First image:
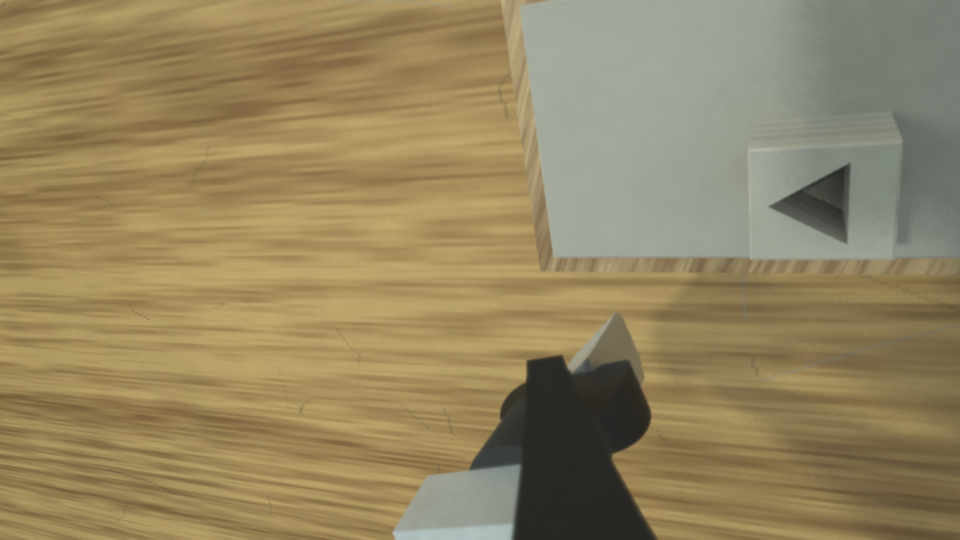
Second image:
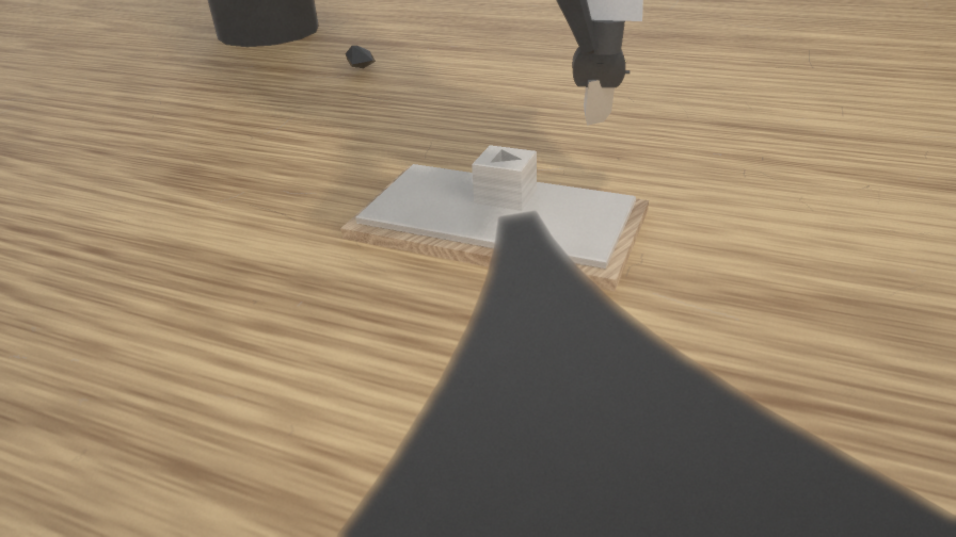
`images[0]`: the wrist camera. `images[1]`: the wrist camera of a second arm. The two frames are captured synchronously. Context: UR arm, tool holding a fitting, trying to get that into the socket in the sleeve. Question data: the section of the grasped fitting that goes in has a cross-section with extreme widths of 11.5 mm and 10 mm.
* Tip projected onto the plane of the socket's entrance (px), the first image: [631, 305]
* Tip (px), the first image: [618, 337]
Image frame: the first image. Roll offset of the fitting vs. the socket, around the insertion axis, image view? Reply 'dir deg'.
ccw 17.8
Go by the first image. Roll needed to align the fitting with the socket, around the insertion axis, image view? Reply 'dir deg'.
cw 17.8
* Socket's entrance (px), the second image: [504, 157]
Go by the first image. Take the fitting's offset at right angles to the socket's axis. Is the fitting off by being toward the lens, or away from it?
Away from the lens, 23.5 mm.
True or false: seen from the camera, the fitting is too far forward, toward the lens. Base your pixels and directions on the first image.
False
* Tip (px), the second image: [592, 121]
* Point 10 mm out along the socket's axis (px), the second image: [504, 132]
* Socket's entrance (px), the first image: [821, 205]
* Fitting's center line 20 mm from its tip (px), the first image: [576, 407]
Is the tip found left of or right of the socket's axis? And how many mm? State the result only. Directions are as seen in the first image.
23.9 mm left
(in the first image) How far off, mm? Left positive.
23.9 mm
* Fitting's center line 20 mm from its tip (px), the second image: [598, 69]
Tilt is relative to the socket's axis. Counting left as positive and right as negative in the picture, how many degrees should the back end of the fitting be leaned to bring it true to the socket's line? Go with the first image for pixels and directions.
-3.8°
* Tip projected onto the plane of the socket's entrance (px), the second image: [590, 147]
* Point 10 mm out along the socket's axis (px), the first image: [822, 231]
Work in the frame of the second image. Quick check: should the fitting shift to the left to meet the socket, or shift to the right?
It should shift to the left.
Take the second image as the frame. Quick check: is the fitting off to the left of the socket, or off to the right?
It's off to the right.
